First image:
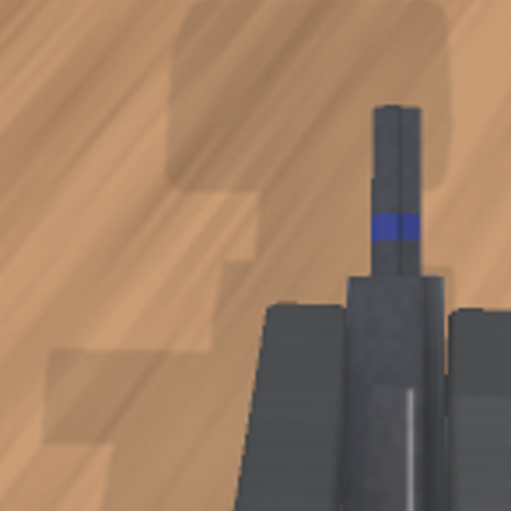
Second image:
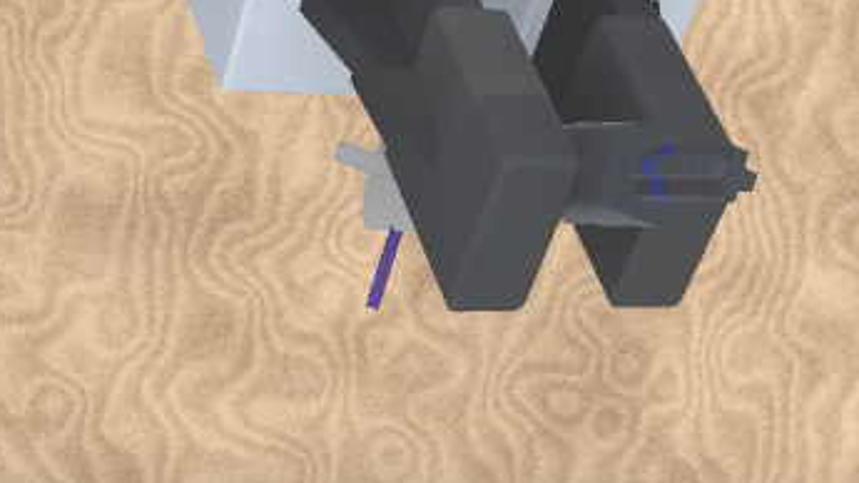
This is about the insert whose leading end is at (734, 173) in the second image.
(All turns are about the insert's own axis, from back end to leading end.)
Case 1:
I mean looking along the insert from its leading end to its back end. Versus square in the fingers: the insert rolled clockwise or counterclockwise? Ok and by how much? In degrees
clockwise, 19°
